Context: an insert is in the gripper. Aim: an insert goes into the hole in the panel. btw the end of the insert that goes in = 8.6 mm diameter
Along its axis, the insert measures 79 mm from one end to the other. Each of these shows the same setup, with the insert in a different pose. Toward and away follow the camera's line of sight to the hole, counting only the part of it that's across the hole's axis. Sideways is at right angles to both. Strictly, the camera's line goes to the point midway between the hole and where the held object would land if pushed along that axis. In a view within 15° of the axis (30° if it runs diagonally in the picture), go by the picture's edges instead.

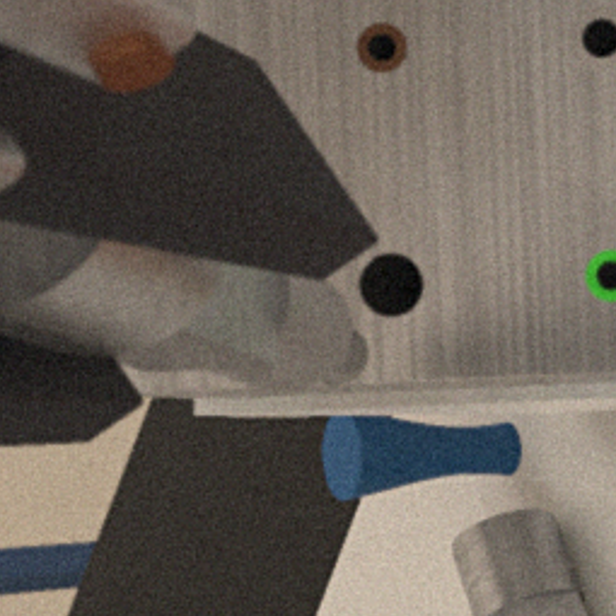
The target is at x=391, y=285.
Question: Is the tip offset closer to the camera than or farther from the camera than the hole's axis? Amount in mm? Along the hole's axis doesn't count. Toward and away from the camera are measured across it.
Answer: 2 mm closer
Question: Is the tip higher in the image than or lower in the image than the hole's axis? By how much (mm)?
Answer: 11 mm lower
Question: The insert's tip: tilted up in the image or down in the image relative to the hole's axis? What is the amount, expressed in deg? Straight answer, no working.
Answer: 9 degrees down
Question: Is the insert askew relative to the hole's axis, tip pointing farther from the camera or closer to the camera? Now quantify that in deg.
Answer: 9 degrees farther
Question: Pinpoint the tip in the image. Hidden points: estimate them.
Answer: x=336, y=355

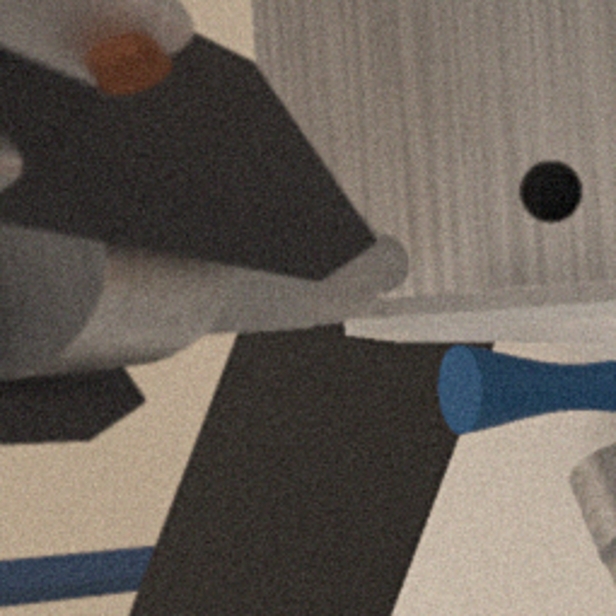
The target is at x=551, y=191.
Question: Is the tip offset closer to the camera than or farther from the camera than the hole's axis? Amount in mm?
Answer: 11 mm farther
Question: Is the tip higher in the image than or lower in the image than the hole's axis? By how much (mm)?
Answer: 18 mm lower
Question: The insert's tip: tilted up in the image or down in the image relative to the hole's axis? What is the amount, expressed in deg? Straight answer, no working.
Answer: 4 degrees up
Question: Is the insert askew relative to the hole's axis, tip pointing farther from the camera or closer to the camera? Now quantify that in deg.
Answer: 7 degrees farther
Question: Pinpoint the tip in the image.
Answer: x=379, y=263

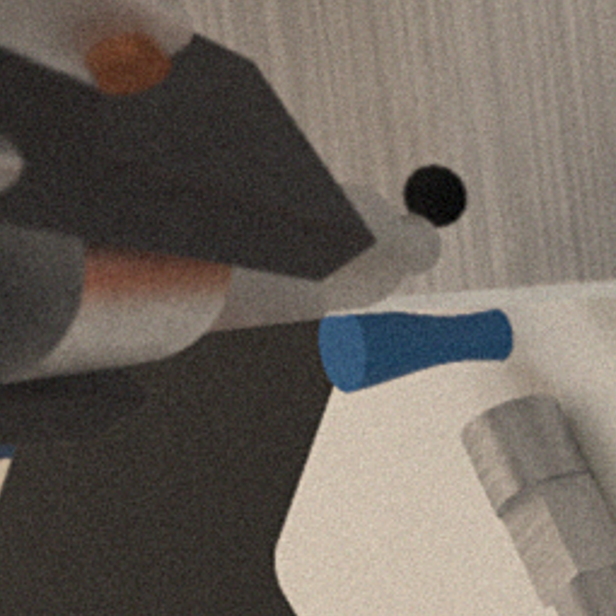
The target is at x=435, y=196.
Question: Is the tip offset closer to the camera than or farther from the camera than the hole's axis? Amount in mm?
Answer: 6 mm closer
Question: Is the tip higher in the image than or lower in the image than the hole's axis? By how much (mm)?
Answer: 7 mm lower
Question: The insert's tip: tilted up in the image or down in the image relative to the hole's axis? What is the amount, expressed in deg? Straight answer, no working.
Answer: 2 degrees up
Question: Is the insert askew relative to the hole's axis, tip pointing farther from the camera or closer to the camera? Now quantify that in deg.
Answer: 3 degrees closer
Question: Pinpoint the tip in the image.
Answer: x=411, y=244

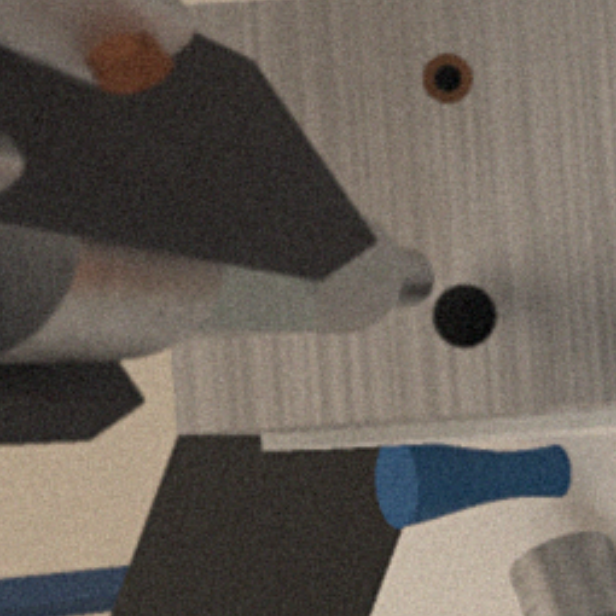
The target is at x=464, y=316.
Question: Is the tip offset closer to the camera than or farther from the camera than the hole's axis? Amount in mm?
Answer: 3 mm farther
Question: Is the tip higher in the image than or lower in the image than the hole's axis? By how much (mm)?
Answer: 4 mm higher
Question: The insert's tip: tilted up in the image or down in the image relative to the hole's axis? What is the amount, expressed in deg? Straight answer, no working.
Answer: 3 degrees up
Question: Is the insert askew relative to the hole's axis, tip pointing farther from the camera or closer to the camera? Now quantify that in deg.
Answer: 3 degrees farther
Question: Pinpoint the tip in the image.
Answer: x=404, y=277

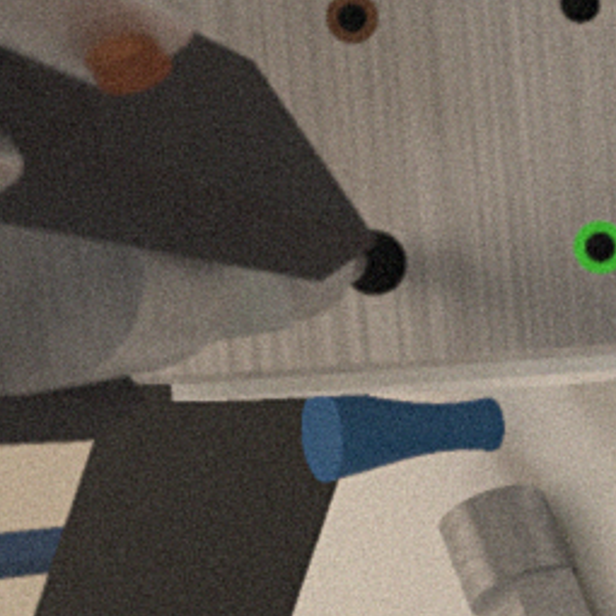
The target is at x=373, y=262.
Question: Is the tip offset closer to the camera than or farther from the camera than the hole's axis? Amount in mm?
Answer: 0 mm
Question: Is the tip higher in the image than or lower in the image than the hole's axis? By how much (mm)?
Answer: 0 mm
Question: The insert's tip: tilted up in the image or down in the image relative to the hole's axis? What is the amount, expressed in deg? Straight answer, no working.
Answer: 4 degrees up
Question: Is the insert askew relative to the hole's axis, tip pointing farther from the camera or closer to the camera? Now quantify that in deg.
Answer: 12 degrees farther
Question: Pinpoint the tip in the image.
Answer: x=333, y=256

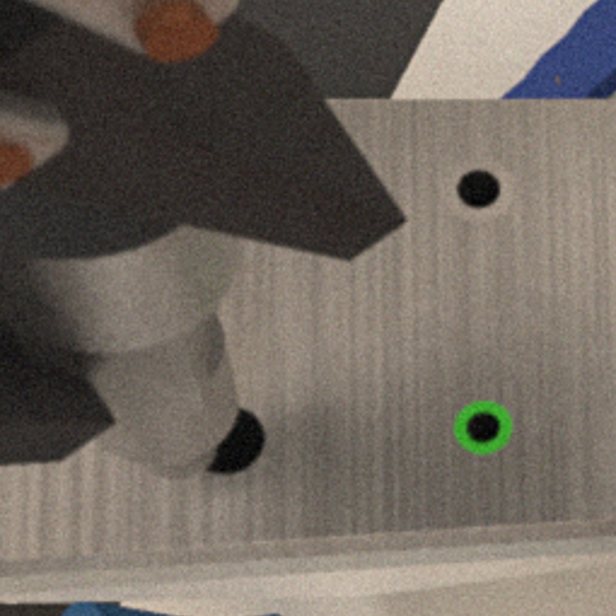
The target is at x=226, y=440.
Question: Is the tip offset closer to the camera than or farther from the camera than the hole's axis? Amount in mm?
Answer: 2 mm farther
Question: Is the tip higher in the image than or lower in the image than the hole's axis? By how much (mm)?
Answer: 3 mm lower
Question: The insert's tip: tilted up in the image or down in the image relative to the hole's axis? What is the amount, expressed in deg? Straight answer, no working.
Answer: 16 degrees down
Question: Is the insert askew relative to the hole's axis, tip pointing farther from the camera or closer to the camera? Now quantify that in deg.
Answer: 11 degrees farther
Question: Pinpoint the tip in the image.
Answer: x=178, y=450
